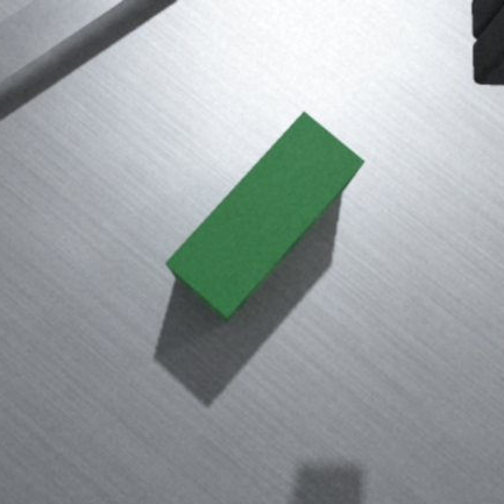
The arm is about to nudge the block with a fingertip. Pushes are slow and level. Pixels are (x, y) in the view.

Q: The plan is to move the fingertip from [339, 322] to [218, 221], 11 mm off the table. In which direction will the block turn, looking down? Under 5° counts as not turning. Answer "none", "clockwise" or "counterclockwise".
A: clockwise
